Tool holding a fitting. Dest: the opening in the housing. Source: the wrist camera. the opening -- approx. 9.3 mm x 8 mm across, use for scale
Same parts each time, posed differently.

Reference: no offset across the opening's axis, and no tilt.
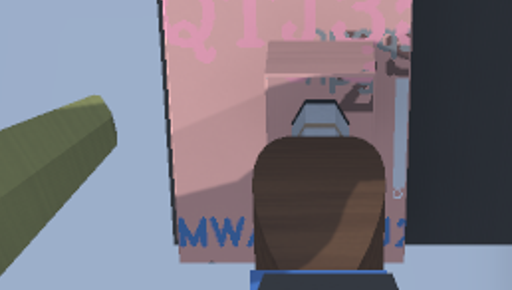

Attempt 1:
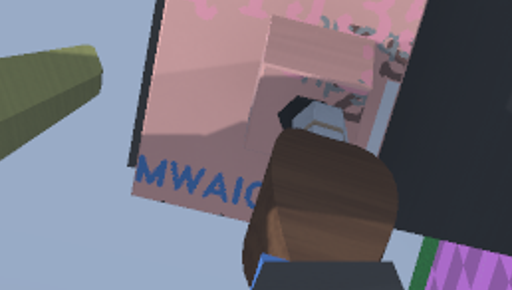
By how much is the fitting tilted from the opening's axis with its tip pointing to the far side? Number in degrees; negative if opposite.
9.7
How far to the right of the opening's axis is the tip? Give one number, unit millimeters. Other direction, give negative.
2
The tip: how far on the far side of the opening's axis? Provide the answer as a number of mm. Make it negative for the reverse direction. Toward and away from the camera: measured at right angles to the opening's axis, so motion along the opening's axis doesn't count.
0
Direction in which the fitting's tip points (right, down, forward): [0.00, -0.54, 0.84]
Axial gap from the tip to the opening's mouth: 1 mm

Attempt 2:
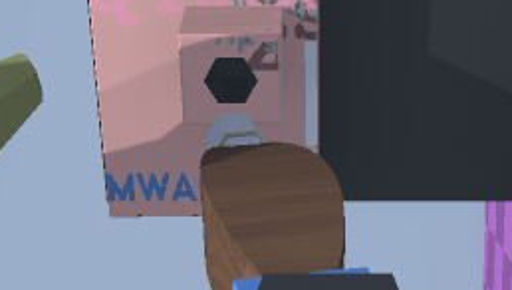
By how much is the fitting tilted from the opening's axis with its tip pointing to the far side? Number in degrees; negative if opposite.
2.8
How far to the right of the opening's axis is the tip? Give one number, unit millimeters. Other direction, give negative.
2
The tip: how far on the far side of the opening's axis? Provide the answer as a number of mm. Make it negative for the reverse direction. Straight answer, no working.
0
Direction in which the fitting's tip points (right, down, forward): [-0.21, -0.52, 0.83]
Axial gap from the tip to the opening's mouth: 24 mm
